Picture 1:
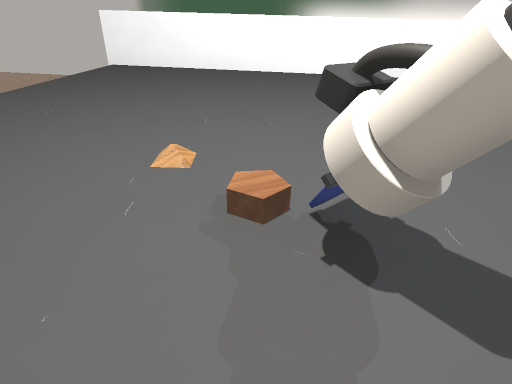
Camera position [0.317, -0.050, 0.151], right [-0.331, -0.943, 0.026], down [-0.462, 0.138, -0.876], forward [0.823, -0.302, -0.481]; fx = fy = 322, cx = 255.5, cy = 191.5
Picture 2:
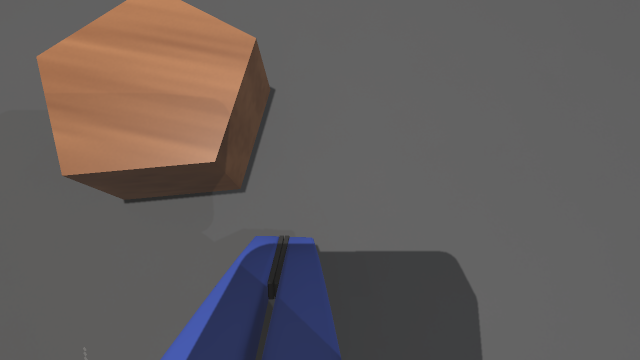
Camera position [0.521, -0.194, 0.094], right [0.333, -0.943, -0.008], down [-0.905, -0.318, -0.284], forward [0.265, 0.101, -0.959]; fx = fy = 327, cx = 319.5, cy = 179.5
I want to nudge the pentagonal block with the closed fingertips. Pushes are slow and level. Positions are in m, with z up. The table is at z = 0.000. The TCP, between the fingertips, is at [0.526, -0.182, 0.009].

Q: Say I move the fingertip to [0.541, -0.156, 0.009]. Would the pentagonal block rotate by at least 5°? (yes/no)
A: no

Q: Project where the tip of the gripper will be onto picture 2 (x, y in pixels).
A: [216, 160]

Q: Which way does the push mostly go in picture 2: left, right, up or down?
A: up

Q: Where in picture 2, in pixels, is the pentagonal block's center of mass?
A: [167, 102]

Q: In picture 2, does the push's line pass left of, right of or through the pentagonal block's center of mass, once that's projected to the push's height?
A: Through it
